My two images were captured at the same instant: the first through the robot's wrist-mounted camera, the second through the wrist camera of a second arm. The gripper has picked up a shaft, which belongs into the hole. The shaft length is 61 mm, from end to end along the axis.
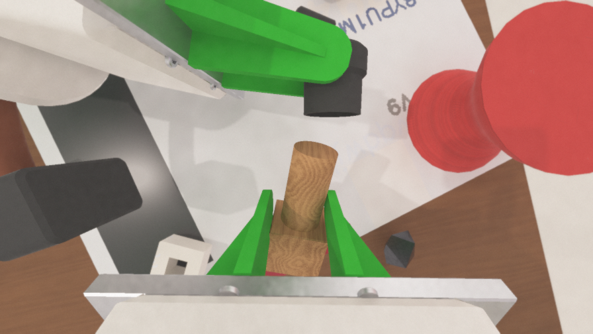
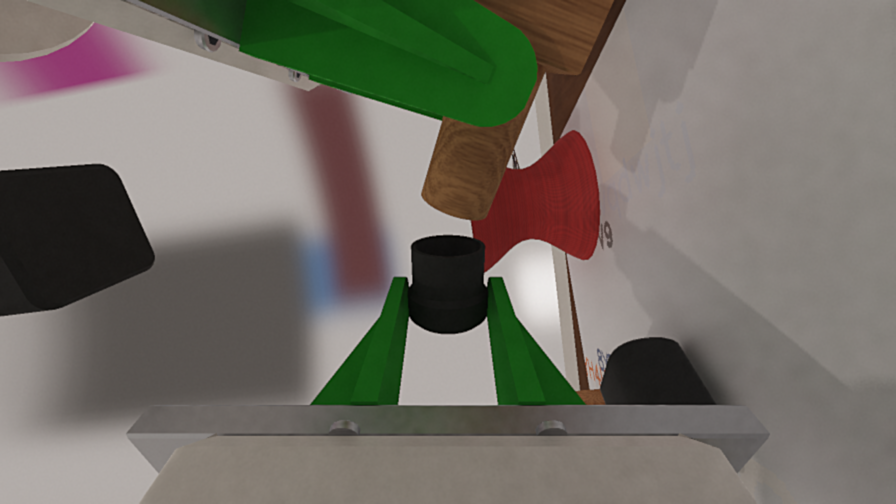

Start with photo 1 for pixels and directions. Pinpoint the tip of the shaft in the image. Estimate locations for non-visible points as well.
(316, 149)

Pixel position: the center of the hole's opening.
(331, 114)

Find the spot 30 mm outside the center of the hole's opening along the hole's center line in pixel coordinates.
(329, 188)

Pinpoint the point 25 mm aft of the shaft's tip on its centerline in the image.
(304, 199)

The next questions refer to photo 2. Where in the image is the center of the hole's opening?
(447, 245)

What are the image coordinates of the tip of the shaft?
(454, 203)

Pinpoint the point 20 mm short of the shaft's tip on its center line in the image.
(480, 129)

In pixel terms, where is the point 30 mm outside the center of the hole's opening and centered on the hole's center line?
(447, 139)

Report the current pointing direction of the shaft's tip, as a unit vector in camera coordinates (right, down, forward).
[-0.30, 0.83, 0.47]

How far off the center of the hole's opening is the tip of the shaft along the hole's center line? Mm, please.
13.8 mm

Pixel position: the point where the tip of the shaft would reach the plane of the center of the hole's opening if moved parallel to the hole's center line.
(454, 251)

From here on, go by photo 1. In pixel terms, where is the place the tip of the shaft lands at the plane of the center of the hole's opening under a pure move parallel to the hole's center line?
(316, 115)

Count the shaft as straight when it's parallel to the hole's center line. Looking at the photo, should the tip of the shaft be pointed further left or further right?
It should be pointed further left.

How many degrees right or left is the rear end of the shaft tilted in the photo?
12° left.

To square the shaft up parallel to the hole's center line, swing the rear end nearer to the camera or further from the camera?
nearer

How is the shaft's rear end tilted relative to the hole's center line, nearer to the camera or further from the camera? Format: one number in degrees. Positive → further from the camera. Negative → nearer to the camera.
17

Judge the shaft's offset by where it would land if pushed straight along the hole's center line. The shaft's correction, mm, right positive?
6.0 mm

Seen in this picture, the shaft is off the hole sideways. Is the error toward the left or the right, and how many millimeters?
Toward the left, 6.0 mm

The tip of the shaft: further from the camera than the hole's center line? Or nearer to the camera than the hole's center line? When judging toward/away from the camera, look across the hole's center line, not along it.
further

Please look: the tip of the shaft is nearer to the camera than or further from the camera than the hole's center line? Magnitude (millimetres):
1.1 mm further

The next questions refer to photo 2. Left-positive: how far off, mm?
-1.8 mm

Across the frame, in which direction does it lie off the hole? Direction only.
right

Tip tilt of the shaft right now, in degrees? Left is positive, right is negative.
+18°

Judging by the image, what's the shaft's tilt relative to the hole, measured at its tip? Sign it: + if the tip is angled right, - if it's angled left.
-18°
